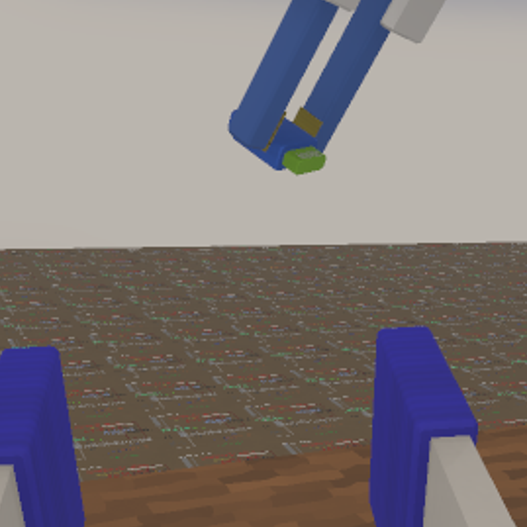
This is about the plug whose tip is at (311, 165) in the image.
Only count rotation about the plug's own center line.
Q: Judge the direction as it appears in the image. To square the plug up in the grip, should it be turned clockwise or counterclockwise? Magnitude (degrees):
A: Clockwise, 17°

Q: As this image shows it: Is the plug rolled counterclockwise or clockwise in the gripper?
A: Counterclockwise

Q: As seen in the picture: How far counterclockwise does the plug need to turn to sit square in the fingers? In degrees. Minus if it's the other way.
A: -17

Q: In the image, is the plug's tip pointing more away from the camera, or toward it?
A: Toward

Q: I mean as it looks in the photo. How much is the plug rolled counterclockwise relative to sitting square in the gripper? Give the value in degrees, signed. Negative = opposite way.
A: 17
